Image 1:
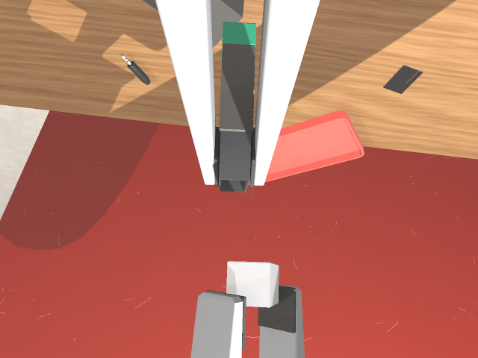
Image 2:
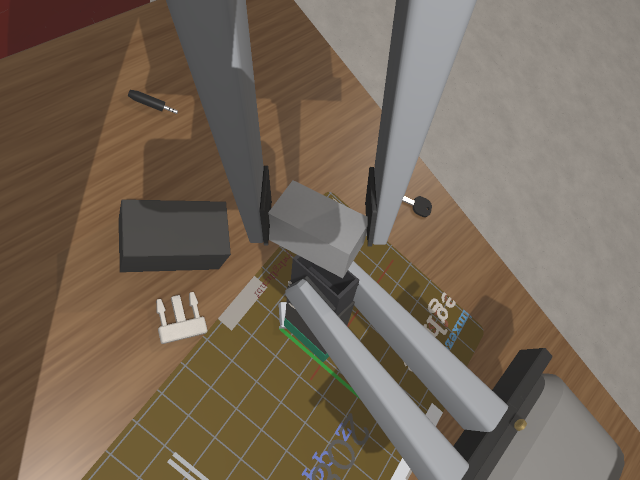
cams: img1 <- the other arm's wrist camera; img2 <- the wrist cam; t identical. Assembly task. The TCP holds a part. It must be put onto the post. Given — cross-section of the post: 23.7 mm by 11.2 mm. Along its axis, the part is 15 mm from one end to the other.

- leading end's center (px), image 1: [255, 263]
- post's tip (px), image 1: [233, 186]
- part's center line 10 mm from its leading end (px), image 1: [254, 291]
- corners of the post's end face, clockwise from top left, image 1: [218, 178], [250, 179], [245, 192], [218, 191]
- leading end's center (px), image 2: [315, 241]
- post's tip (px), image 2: [325, 269]
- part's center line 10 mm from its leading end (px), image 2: [318, 224]
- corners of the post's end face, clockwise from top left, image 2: [292, 258], [313, 240], [359, 279], [339, 299]
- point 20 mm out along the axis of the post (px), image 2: [331, 240]
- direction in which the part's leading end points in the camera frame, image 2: [-0.10, 0.54, 0.84]
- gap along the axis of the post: 29.0 mm
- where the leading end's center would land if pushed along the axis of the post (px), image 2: [309, 284]
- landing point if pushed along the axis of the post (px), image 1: [256, 187]
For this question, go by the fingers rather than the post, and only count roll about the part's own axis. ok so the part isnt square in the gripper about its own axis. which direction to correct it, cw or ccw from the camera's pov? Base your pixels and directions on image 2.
ccw
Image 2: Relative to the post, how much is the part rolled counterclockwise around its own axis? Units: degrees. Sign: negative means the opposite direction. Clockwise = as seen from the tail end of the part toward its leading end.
+15
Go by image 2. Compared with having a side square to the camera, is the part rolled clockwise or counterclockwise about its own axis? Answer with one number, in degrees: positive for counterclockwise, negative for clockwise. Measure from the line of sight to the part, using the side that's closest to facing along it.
-20
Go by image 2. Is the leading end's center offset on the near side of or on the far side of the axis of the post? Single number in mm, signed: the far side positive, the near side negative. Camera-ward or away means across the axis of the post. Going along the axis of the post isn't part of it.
-7.5
